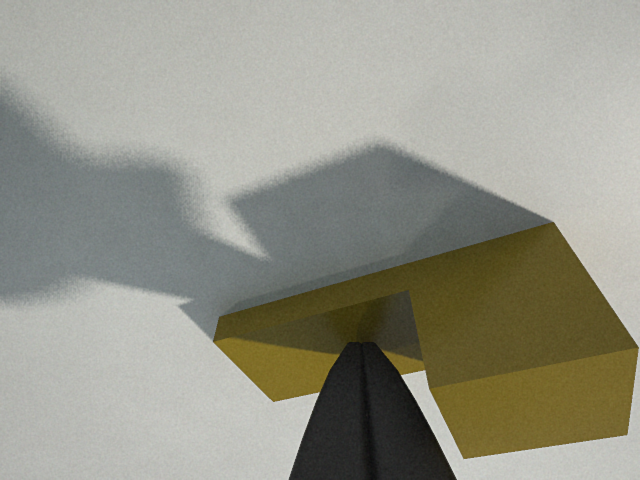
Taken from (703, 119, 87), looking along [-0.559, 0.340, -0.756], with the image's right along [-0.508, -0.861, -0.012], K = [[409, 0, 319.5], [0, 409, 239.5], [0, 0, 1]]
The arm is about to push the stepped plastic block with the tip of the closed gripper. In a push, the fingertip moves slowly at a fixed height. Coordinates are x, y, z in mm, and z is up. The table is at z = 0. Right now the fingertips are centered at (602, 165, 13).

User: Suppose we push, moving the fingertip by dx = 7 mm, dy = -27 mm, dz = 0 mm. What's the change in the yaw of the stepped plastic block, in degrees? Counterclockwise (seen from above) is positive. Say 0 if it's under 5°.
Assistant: -14
